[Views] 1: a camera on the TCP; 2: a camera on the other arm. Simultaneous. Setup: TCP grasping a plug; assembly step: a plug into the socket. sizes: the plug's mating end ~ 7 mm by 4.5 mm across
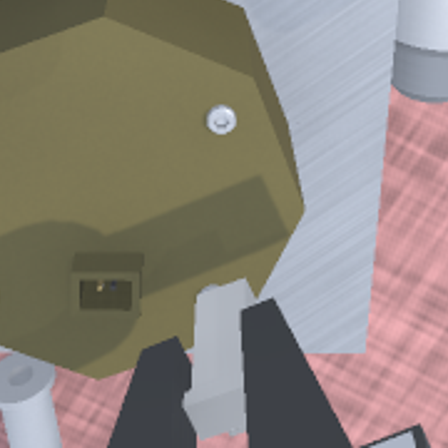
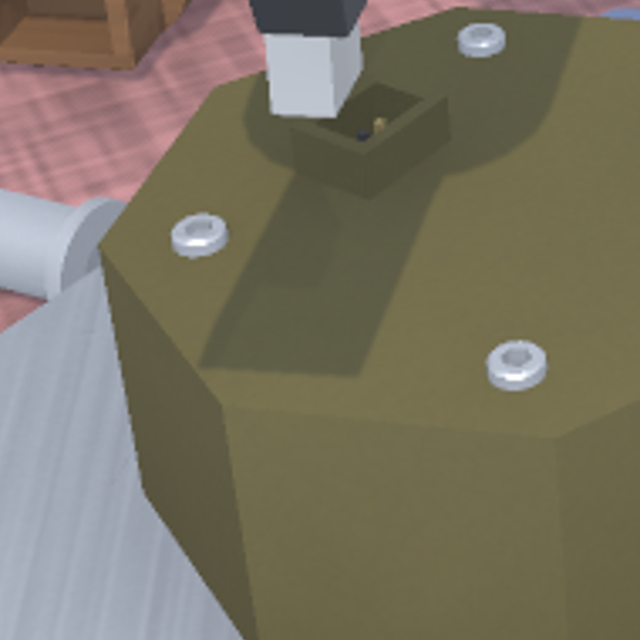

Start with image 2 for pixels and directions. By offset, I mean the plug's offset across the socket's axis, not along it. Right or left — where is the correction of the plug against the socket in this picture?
Right
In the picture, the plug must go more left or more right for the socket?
More right
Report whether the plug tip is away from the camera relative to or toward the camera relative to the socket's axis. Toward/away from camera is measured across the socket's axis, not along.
toward
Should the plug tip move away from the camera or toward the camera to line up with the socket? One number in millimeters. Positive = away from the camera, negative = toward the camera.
20.5
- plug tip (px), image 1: (227, 298)
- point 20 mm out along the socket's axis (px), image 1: (91, 407)
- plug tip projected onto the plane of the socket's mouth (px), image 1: (223, 228)
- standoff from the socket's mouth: 14.4 mm
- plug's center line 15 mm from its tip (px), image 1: (226, 391)
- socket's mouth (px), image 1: (105, 295)
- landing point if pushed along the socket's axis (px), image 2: (338, 261)
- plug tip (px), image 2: (318, 94)
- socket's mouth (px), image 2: (369, 111)
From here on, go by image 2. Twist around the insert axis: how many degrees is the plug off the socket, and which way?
26°, counterclockwise
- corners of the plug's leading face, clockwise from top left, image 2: (301, 69), (362, 73), (335, 121), (271, 116)
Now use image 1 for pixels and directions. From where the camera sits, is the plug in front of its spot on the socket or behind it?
in front
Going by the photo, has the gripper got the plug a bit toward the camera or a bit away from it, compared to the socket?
A bit toward the camera, 11.9 mm.
